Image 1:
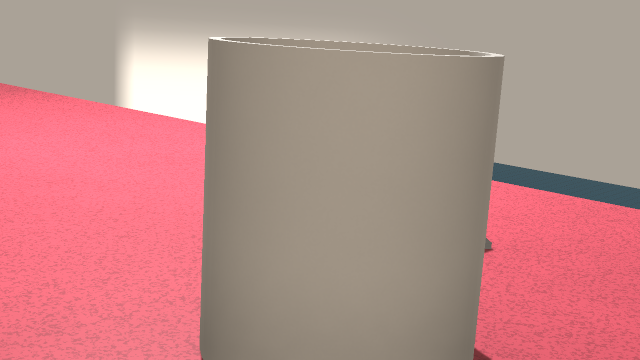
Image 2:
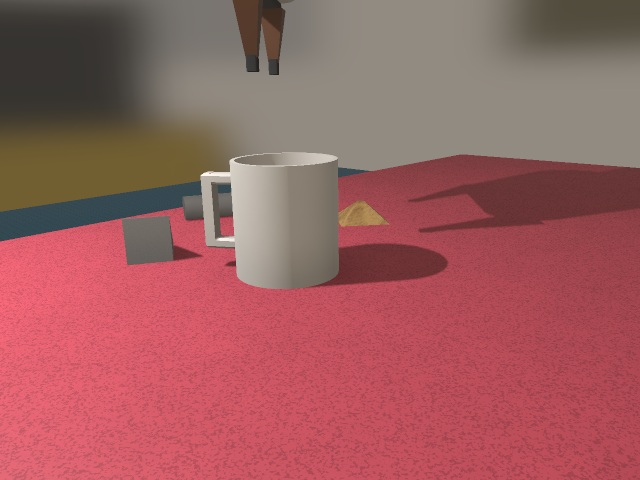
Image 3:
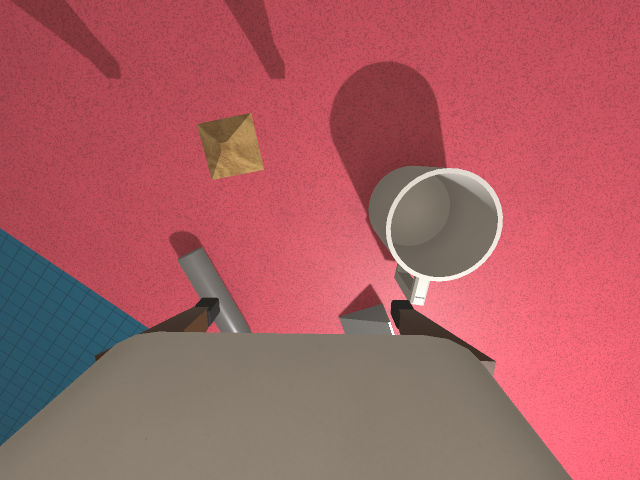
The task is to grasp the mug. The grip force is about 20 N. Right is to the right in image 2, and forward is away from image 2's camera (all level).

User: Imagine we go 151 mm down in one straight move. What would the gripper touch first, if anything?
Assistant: The mug
